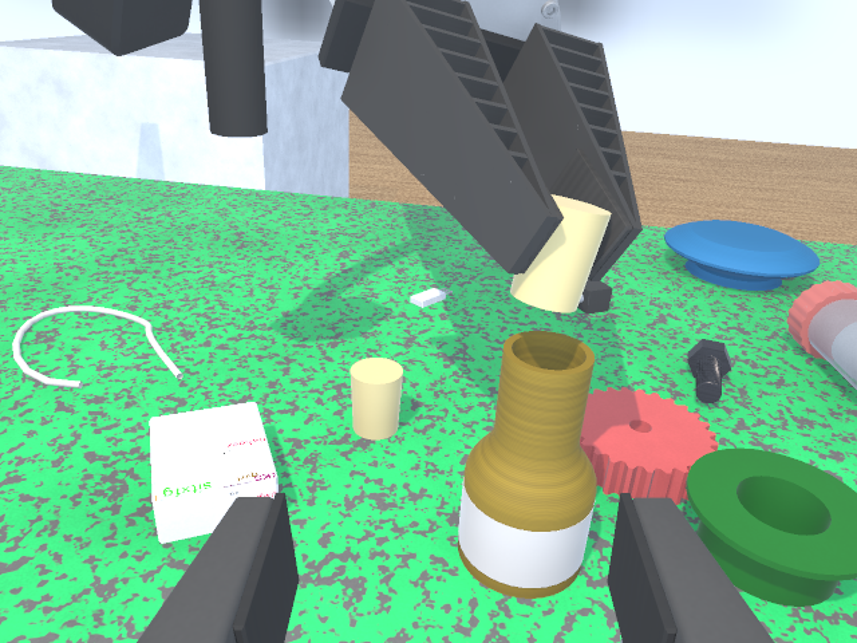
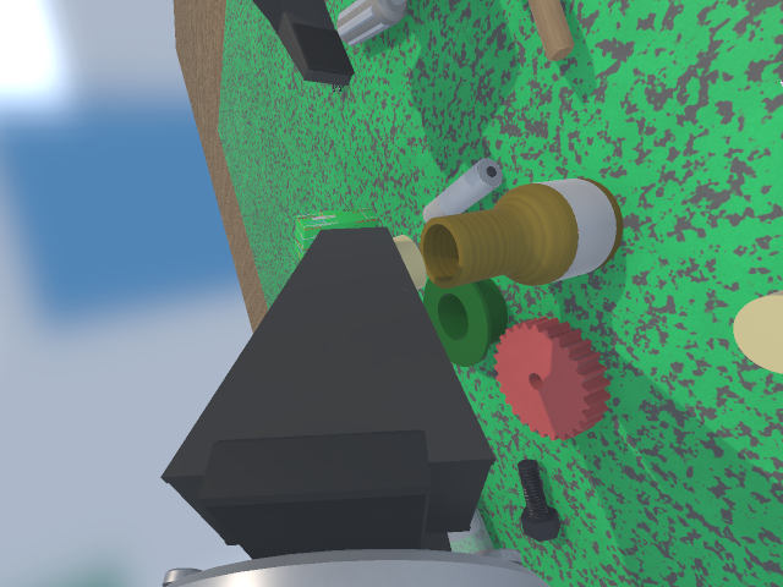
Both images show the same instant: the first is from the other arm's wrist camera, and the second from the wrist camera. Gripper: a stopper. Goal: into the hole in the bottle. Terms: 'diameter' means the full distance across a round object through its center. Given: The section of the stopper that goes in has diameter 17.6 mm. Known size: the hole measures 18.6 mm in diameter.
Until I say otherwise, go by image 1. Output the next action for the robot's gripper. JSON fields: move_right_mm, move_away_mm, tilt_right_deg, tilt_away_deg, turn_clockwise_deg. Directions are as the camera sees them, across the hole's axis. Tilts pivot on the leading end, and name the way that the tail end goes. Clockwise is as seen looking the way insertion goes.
{"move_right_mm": 3.1, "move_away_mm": -1.5, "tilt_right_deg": -8, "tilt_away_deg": -8, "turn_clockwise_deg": 0}
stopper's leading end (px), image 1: (543, 299)
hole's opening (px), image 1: (548, 351)
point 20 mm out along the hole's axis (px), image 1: (559, 277)
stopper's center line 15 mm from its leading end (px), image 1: (560, 240)
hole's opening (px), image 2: (439, 253)
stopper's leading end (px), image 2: (410, 261)
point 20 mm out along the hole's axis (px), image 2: (384, 264)
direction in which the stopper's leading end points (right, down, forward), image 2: [0.86, -0.37, 0.35]
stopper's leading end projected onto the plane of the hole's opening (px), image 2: (446, 254)
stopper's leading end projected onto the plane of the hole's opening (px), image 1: (536, 346)
